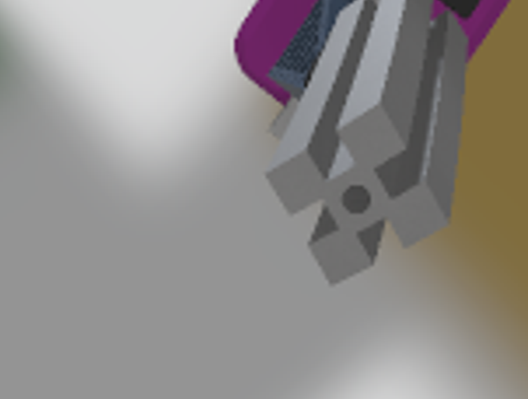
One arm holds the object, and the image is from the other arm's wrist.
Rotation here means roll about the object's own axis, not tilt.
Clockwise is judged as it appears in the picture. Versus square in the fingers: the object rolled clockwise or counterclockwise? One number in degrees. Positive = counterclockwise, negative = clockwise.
-20
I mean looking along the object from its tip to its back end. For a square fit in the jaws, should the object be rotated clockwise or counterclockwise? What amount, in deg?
counterclockwise, 20 degrees
